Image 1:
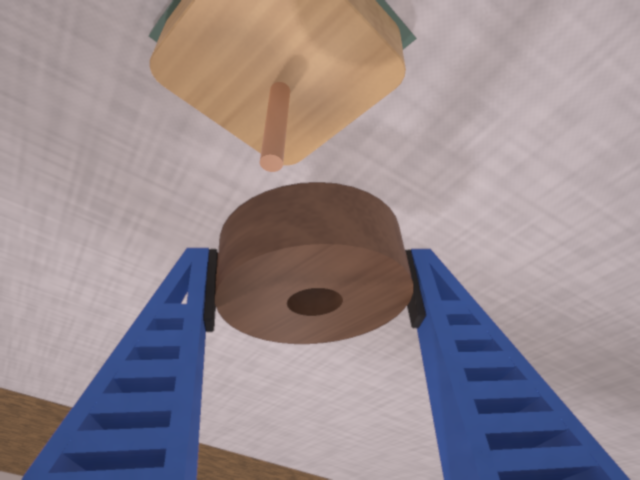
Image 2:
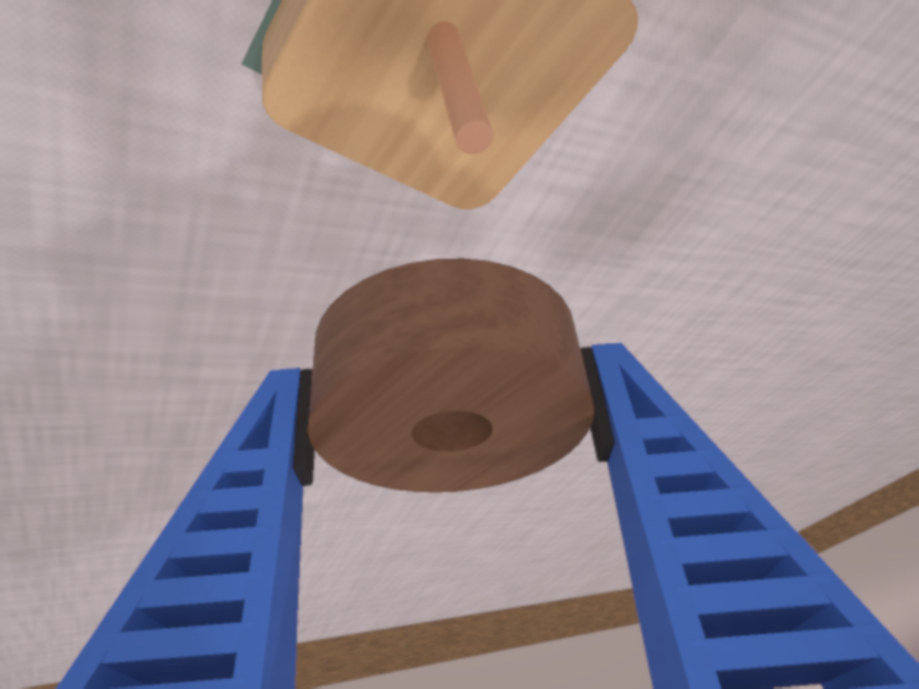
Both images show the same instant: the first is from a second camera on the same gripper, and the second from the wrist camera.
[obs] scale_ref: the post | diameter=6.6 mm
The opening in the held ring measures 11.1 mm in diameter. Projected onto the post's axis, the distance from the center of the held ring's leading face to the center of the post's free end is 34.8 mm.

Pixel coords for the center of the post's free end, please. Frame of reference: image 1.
(271, 163)
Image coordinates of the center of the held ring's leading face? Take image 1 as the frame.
(310, 243)
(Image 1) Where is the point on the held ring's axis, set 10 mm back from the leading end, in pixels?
(313, 283)
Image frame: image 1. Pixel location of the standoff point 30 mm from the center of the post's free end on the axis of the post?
(260, 250)
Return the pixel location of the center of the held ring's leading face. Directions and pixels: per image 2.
(445, 347)
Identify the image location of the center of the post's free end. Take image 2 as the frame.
(474, 137)
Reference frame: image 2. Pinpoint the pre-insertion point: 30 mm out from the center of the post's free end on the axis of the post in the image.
(513, 263)
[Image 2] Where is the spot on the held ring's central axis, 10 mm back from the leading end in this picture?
(450, 404)
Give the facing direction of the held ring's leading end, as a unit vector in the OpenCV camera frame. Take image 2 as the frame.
[-0.07, -0.79, 0.60]
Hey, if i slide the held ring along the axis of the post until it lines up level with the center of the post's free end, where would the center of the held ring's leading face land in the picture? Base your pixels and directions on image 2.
(415, 197)
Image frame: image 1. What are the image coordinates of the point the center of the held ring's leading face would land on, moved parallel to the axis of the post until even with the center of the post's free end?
(314, 137)
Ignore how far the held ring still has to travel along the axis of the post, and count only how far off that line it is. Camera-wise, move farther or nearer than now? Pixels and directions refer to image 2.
Nearer
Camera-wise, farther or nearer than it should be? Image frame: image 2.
Farther
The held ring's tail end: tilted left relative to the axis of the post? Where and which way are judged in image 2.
Yes
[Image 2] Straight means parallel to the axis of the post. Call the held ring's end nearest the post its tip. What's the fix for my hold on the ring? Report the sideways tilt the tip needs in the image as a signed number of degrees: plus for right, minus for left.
-6°
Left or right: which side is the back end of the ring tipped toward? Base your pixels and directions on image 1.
Right
